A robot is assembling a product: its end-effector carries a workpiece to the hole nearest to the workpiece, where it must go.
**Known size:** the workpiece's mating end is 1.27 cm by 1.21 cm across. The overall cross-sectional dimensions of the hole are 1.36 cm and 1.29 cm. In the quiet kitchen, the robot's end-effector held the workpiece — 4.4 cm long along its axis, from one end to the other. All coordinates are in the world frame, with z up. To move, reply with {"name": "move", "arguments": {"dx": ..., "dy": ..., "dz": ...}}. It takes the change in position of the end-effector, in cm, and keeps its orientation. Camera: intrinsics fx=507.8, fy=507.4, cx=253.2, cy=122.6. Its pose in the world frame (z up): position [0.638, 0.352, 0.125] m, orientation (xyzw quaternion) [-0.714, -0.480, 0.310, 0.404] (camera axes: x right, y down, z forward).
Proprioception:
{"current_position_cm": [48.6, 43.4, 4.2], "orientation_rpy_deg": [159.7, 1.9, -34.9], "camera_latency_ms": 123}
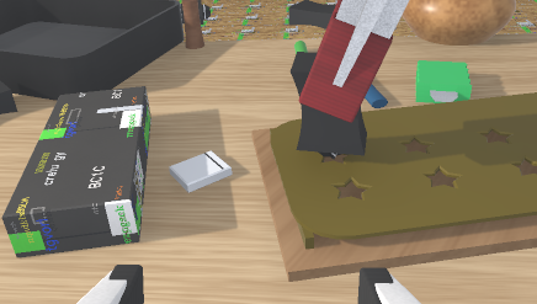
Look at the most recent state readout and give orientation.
[159.7, 1.9, -34.9]
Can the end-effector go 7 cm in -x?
{"name": "move", "arguments": {"dx": -7.0, "dy": 0.0, "dz": 0.0}}
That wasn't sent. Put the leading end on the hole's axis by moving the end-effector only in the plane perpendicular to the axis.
{"name": "move", "arguments": {"dx": 0.0, "dy": 0.1, "dz": 0.0}}
